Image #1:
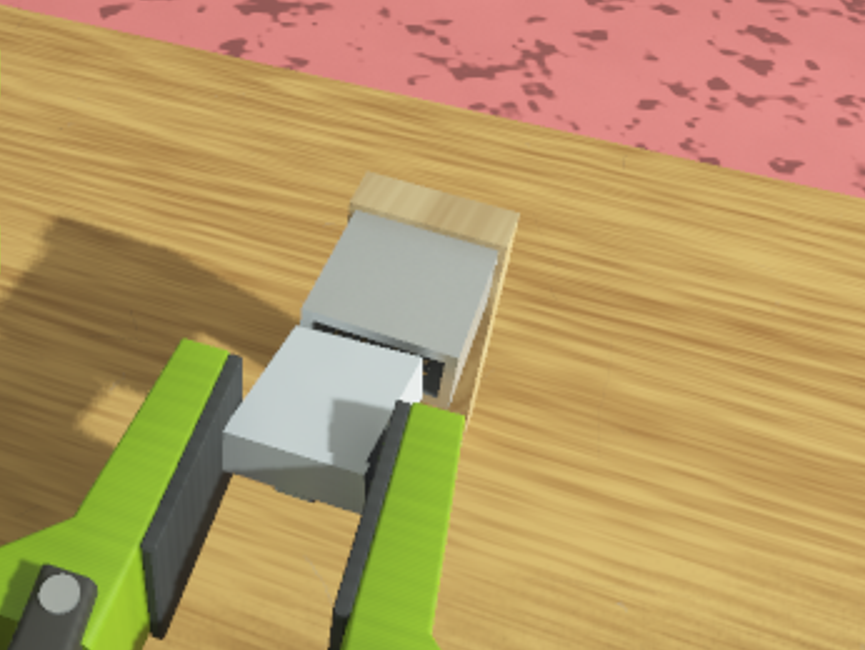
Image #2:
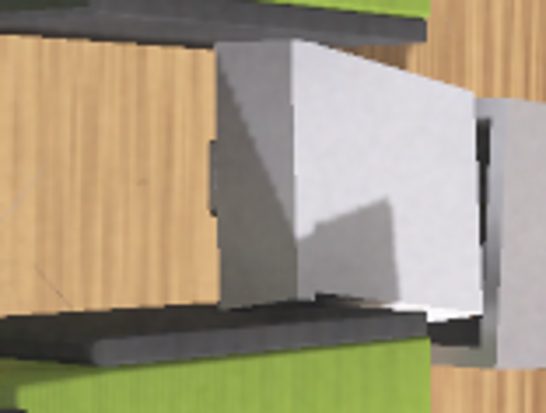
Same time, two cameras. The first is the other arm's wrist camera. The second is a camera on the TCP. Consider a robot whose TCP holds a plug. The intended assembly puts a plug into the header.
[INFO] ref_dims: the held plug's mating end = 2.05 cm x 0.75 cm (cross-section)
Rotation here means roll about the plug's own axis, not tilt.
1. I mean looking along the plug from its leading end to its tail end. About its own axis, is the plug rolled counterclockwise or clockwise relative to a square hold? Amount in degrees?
9 degrees clockwise
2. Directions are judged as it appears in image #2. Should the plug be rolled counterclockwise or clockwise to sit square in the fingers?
clockwise
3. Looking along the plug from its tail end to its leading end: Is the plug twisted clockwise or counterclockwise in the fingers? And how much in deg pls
9 degrees counterclockwise
